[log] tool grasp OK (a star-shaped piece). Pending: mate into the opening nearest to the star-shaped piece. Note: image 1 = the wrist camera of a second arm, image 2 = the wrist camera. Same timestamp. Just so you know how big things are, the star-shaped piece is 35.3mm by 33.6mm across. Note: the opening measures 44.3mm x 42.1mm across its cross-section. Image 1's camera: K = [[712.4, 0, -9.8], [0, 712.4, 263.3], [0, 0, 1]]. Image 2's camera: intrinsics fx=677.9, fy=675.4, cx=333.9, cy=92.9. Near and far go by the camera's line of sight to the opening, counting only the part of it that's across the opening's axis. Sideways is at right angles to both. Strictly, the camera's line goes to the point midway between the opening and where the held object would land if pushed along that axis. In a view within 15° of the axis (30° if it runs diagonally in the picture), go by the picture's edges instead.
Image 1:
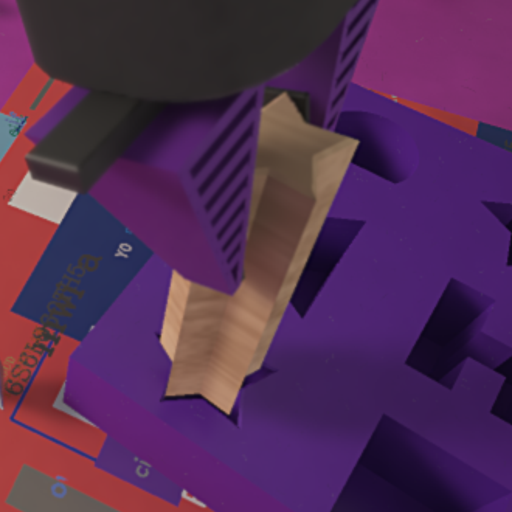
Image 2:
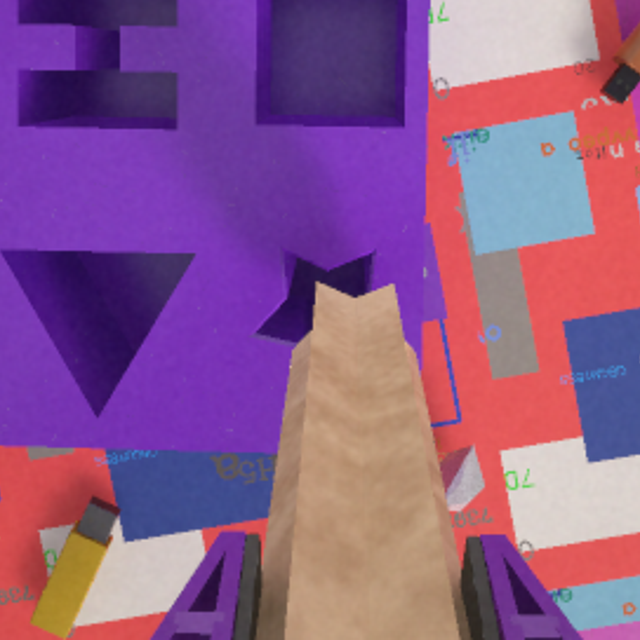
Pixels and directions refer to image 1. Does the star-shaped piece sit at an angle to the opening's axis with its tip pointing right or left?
Right
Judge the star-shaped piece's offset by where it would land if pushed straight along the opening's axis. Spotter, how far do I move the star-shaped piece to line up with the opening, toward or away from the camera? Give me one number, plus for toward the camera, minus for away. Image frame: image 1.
-8.2 mm
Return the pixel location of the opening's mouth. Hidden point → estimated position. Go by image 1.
(211, 367)
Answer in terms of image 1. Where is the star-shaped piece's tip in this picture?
(205, 369)
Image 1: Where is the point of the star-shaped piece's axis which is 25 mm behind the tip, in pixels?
(215, 334)
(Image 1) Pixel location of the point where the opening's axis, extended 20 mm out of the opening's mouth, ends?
(224, 343)
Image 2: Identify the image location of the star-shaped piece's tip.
(354, 330)
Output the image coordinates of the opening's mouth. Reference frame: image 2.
(326, 313)
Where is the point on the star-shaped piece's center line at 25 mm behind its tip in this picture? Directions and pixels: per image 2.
(356, 377)
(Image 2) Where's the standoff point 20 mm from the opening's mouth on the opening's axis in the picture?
(324, 339)
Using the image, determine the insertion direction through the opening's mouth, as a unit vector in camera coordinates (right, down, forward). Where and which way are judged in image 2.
[0.02, -0.05, 1.00]
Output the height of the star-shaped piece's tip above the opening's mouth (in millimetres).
11.2
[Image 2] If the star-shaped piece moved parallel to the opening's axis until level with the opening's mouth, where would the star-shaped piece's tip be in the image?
(353, 315)
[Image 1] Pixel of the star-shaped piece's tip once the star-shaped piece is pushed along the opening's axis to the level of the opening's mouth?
(198, 382)
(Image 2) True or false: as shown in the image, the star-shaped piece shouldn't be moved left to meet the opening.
False
